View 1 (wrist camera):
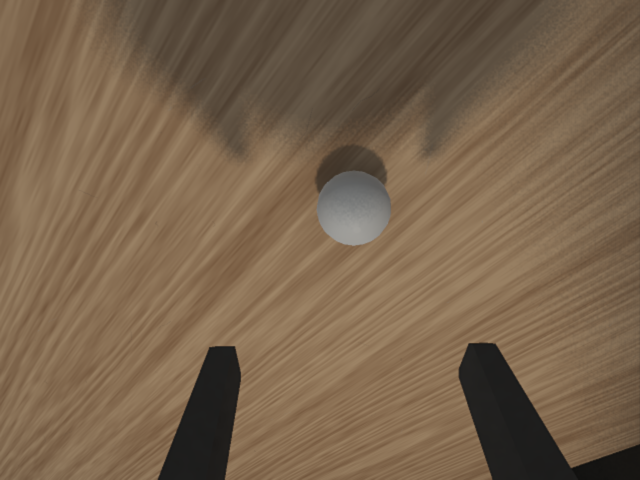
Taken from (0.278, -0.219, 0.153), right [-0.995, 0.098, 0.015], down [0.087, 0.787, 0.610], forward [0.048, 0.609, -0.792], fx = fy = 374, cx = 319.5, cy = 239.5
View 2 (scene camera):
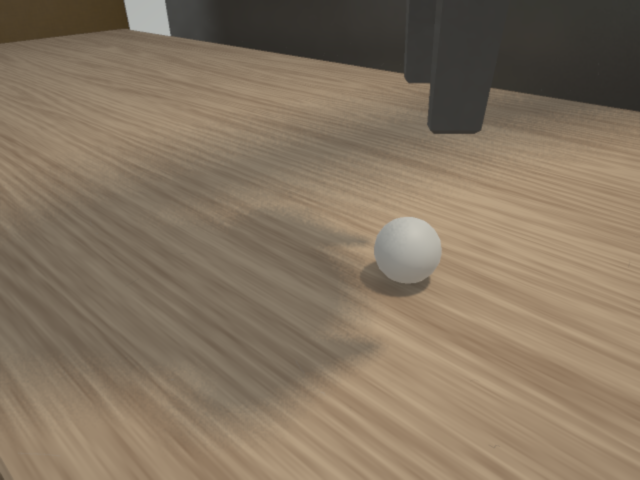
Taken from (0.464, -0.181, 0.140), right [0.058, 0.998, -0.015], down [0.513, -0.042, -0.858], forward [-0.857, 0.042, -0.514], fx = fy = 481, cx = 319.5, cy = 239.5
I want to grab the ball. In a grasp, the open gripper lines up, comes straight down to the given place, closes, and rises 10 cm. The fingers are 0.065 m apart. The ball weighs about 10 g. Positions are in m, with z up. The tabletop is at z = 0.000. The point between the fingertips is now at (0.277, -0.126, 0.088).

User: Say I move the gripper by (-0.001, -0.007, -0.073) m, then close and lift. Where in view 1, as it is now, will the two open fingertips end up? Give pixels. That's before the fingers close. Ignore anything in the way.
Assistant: (264, 203) and (415, 202)

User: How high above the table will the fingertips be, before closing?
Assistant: 0.016 m

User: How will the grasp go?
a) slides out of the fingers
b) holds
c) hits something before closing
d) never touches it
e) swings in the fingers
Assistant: b

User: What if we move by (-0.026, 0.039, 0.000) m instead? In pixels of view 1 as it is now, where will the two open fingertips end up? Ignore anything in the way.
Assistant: (338, 420) and (524, 417)

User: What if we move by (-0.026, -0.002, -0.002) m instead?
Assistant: (325, 342) and (552, 340)

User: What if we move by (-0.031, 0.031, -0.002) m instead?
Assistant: (351, 402) and (543, 399)

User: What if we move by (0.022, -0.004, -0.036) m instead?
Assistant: (190, 271) and (371, 269)

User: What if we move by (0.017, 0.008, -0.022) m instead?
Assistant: (204, 321) and (389, 319)

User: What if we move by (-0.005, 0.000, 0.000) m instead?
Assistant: (255, 358) and (480, 355)

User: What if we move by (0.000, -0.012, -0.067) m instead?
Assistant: (257, 199) and (415, 198)
